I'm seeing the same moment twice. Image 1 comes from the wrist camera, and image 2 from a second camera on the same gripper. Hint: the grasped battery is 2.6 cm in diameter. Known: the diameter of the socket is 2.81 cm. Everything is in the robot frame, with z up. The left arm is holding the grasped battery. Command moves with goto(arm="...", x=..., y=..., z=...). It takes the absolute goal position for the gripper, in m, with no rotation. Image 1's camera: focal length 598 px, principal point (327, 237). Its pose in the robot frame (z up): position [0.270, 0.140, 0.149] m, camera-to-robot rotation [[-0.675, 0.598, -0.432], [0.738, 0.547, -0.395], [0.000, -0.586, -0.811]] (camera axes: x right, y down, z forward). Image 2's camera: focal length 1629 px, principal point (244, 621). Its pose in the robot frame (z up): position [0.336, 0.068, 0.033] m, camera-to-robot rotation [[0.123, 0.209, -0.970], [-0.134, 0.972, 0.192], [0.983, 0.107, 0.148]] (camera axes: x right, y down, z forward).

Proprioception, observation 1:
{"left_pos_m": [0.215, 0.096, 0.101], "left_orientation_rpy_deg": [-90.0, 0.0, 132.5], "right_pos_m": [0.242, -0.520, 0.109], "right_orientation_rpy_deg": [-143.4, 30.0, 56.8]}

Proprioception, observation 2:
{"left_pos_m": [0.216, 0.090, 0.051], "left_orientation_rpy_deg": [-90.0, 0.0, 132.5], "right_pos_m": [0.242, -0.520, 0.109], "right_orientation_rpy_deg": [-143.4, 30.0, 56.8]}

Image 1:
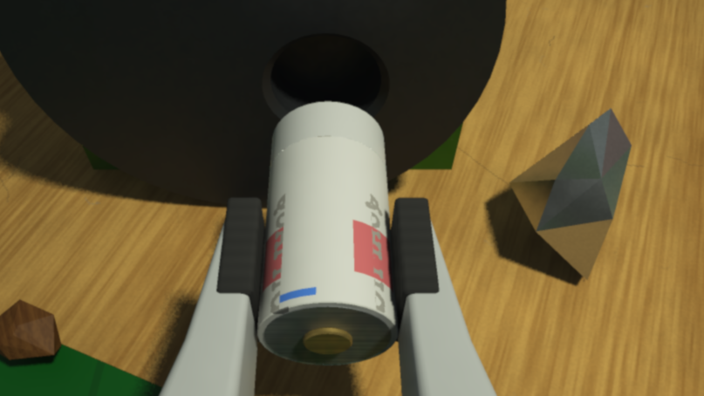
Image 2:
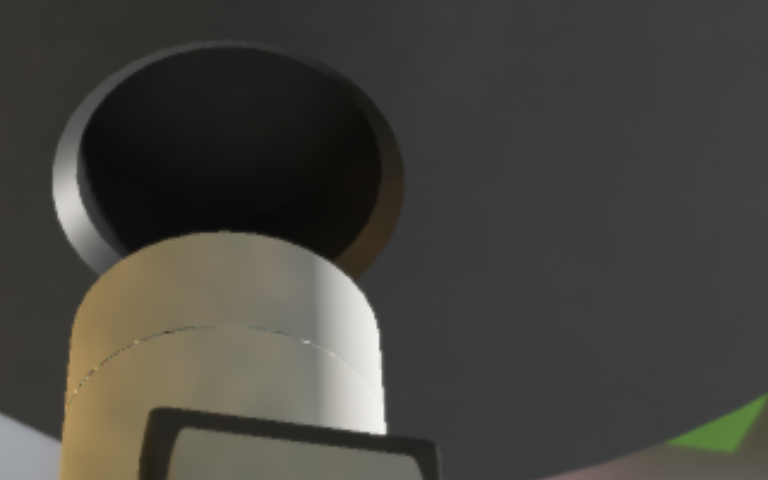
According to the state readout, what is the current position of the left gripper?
[0.216, 0.090, 0.051]
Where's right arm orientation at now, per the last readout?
[-143.4, 30.0, 56.8]
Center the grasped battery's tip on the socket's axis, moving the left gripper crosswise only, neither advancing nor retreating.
goto(arm="left", x=0.216, y=0.090, z=0.051)
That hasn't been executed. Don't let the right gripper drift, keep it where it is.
goto(arm="right", x=0.242, y=-0.520, z=0.109)
